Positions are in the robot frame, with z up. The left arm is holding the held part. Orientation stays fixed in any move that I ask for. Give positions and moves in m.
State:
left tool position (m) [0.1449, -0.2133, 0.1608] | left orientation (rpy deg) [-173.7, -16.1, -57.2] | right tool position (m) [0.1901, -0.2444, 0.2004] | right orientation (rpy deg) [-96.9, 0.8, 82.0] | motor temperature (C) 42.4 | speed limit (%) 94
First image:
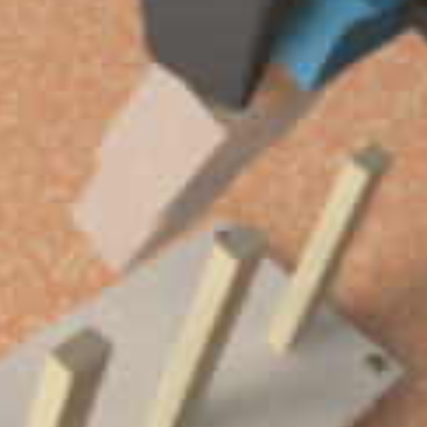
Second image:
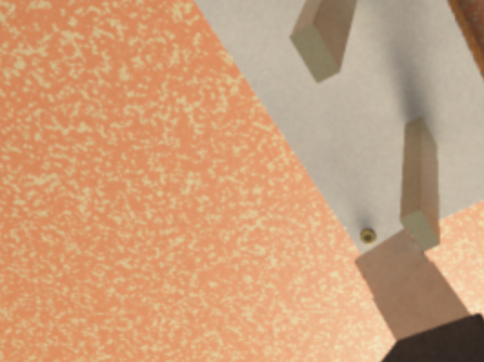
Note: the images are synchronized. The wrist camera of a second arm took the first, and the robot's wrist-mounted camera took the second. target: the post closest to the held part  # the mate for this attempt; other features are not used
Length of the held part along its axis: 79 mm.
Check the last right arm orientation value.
[-96.9, 0.8, 82.0]
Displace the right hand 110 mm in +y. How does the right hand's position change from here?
[0.0000, 0.1100, 0.0000]
